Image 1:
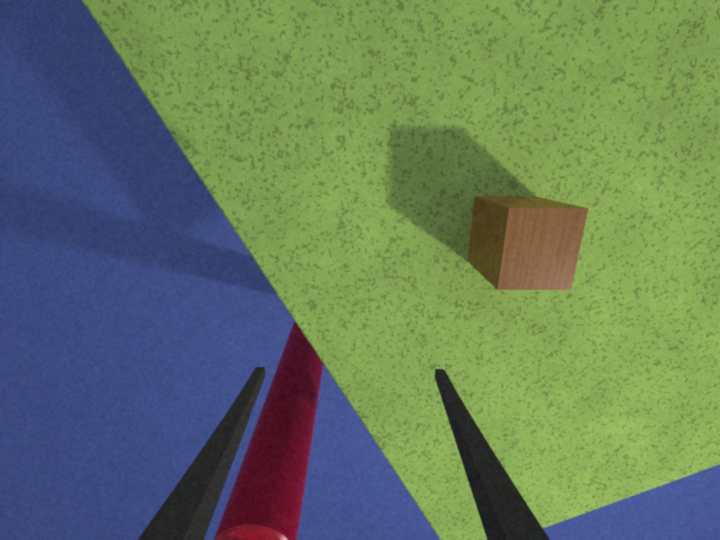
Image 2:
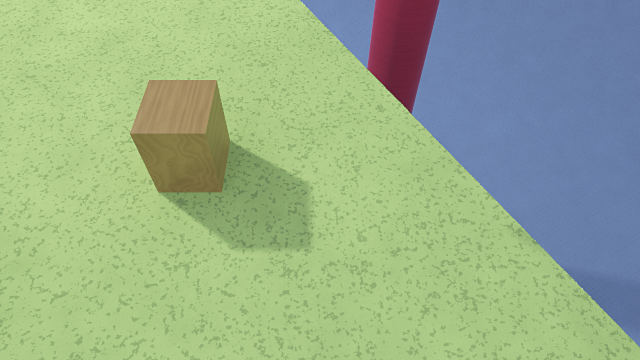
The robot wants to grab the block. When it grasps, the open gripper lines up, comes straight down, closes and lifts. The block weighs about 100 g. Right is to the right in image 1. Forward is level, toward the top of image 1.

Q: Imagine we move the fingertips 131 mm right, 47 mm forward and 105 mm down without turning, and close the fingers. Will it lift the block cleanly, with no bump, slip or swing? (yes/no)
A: yes

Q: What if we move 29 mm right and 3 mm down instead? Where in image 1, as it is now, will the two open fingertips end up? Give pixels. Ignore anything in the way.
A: (326, 366) and (492, 368)

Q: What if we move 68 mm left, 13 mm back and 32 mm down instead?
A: (162, 357) and (304, 359)
